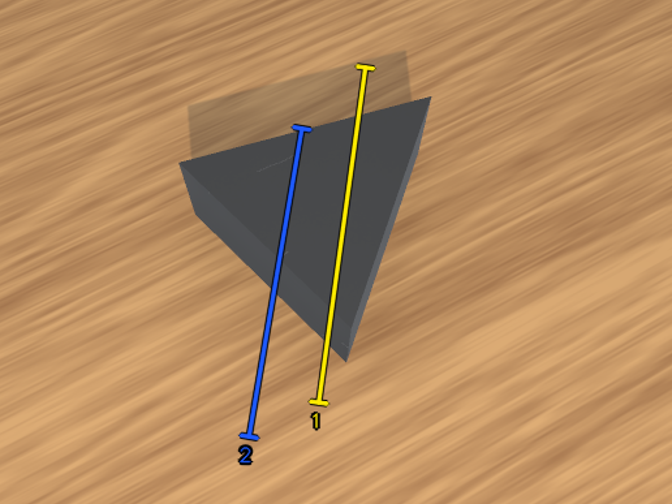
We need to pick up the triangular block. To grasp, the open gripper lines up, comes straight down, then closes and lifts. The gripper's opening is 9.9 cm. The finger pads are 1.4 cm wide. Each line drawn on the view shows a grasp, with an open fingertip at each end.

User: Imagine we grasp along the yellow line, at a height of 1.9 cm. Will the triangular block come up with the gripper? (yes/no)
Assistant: yes
